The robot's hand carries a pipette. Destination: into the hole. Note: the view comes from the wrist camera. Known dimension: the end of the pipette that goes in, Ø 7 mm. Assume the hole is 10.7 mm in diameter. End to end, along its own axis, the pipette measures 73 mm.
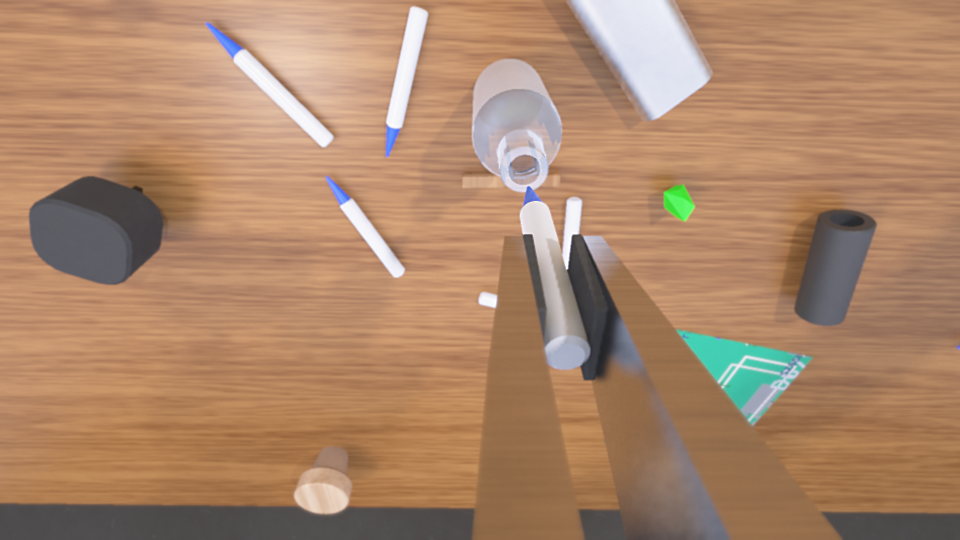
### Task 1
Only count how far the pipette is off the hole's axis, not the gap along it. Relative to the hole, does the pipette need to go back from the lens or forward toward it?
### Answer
Back from the lens, 1 mm.
